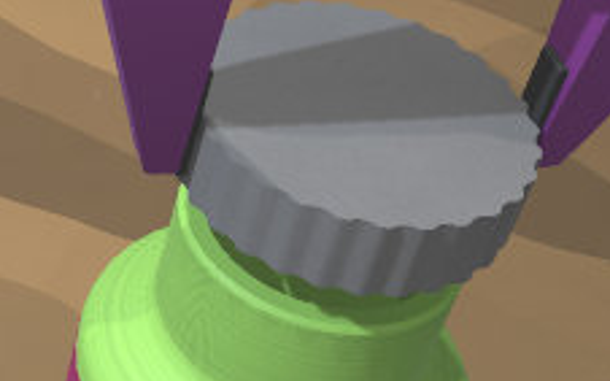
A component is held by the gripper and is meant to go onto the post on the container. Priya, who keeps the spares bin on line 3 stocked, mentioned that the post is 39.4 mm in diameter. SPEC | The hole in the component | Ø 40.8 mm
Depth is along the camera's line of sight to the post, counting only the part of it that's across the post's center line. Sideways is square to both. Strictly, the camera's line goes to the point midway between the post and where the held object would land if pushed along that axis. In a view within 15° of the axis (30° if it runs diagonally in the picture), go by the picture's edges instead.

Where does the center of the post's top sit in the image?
(322, 221)
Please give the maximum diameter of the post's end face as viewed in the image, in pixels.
286
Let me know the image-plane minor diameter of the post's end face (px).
180
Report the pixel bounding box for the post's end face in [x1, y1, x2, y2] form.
[184, 130, 461, 326]
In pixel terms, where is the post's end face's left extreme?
(190, 175)
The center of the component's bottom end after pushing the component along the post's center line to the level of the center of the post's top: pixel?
(321, 222)
